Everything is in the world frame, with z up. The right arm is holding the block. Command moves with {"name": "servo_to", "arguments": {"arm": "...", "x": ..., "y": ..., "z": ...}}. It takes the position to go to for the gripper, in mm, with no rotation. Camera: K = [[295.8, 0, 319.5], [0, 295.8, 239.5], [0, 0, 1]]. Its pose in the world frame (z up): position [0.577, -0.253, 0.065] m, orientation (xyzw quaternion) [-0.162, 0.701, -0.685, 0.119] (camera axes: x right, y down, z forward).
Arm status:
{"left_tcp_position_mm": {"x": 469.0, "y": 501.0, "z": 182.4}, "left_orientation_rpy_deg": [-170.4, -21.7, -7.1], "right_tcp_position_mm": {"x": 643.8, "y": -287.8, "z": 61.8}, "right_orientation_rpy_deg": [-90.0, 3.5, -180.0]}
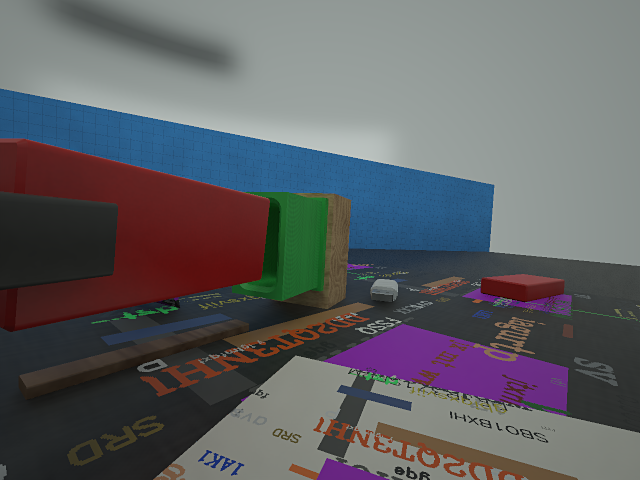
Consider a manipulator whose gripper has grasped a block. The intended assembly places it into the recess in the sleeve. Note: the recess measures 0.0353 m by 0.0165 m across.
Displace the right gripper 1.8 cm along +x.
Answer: {"name": "servo_to", "arguments": {"arm": "right", "x": 661.8, "y": -287.8, "z": 61.8}}
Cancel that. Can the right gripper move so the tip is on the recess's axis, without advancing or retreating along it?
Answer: {"name": "servo_to", "arguments": {"arm": "right", "x": 648.2, "y": -287.8, "z": 58.7}}
